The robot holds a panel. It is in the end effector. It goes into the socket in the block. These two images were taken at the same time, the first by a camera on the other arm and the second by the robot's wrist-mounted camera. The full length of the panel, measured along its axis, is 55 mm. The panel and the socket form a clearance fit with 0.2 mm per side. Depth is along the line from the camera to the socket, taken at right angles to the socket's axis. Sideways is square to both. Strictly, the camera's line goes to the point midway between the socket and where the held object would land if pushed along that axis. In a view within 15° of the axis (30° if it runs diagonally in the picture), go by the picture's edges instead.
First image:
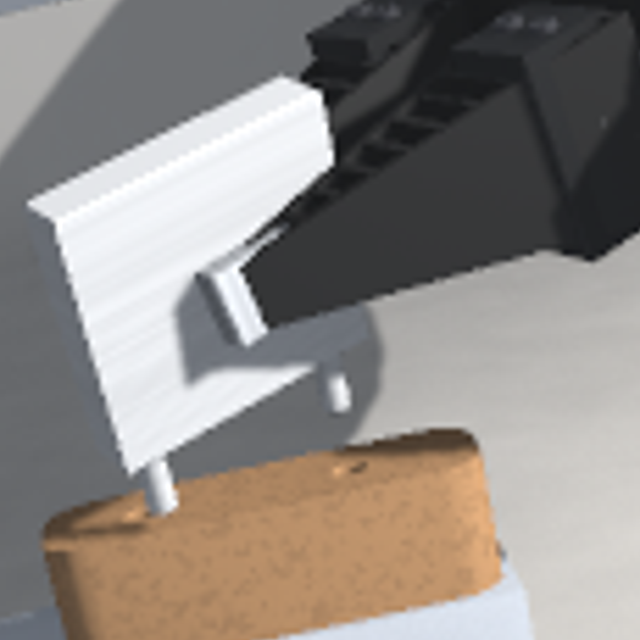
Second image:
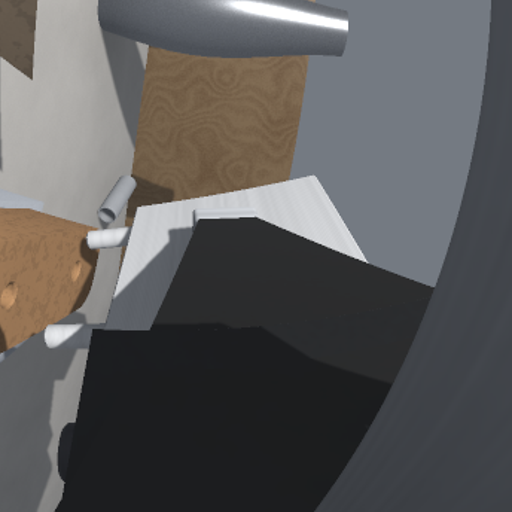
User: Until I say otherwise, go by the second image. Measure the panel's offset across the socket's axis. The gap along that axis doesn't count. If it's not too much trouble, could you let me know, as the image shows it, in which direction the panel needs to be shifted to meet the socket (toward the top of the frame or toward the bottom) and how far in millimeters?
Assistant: Toward the bottom of the frame, 1.5 mm
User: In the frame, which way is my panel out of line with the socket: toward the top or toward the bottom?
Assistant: top
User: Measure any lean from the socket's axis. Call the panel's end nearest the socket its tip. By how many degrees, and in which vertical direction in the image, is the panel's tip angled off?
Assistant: 19.7° down
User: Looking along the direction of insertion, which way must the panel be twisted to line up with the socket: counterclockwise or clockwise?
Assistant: clockwise
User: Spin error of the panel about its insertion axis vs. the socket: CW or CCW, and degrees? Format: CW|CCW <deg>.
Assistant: CCW 27.6
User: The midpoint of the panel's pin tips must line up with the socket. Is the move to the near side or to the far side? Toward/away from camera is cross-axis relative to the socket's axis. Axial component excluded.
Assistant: far side
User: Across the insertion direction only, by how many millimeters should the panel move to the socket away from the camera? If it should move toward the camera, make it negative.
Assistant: +2.8 mm
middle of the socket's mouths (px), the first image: [244, 491]
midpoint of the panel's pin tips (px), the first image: [251, 457]
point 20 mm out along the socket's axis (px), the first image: [217, 369]
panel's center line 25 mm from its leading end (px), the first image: [218, 323]
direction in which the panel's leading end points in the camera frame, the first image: [0.17, 0.72, 0.67]
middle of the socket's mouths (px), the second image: [47, 281]
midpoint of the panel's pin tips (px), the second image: [70, 282]
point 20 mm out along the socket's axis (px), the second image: [136, 308]
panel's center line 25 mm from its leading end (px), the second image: [191, 270]
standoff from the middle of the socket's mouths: 5.9 mm
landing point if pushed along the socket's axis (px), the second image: [45, 273]
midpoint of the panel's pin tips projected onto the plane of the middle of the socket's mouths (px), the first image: [259, 492]
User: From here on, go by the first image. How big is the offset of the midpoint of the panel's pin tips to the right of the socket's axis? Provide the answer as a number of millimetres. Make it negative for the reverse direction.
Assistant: +2.2
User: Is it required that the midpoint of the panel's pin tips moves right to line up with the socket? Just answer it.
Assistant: no
